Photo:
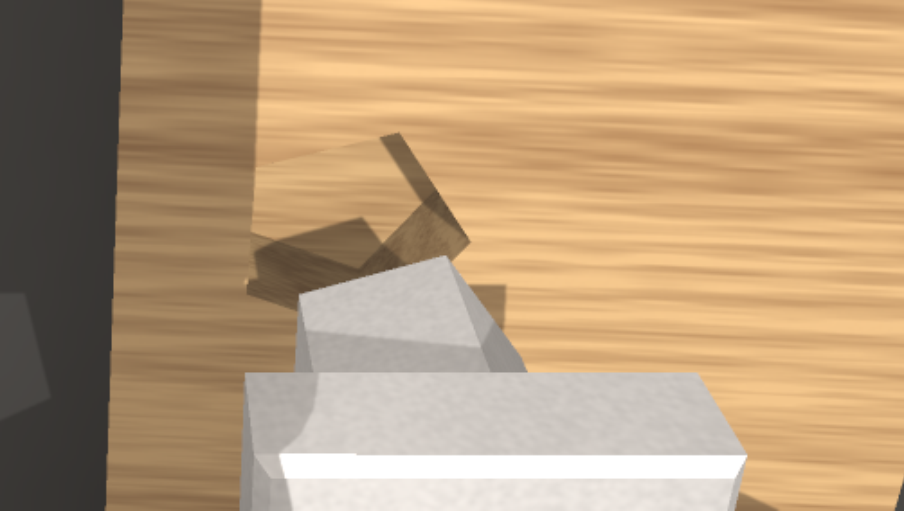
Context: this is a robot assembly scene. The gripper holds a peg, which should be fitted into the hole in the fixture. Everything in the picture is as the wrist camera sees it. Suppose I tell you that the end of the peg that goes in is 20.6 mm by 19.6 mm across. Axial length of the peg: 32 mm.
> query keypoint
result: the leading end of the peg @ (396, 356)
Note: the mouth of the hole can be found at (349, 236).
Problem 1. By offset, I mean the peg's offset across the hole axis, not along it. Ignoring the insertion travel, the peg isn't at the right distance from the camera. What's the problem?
It's too close to the camera.

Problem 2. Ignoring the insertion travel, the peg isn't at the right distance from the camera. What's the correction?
Move it farther from the camera.
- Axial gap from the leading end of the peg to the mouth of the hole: 25.2 mm

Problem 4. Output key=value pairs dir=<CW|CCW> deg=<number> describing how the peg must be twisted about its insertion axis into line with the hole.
dir=CW deg=2

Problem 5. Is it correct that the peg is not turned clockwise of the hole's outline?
Yes

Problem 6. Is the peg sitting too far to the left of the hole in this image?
No

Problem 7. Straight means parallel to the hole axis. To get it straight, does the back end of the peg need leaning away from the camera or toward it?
Toward the camera
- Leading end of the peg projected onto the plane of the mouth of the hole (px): (360, 222)
